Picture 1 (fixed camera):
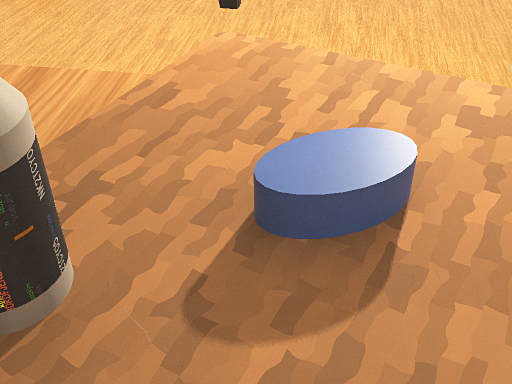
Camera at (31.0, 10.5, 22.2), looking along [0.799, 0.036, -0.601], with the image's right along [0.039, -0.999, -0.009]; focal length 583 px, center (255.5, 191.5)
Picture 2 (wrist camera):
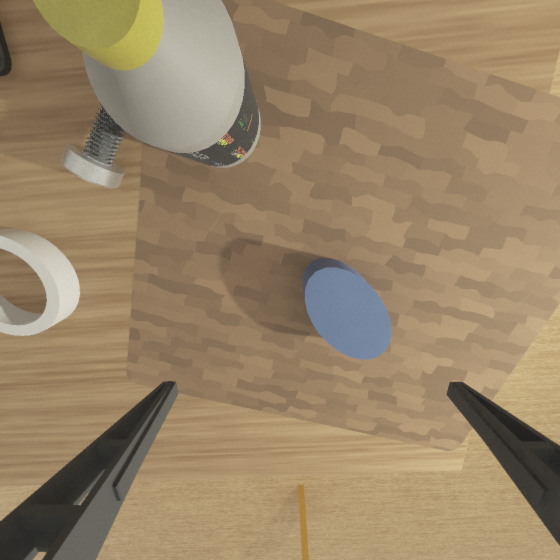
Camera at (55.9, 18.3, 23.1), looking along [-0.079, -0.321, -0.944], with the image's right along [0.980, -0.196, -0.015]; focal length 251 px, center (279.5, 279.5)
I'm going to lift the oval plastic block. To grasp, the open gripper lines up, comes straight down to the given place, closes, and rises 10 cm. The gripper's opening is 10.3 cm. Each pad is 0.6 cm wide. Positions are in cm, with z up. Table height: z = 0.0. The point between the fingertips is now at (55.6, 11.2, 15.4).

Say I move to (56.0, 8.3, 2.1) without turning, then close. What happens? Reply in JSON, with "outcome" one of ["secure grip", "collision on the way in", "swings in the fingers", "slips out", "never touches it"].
{"outcome": "collision on the way in"}

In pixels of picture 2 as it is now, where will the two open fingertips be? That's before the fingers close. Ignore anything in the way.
(249, 305) and (362, 304)
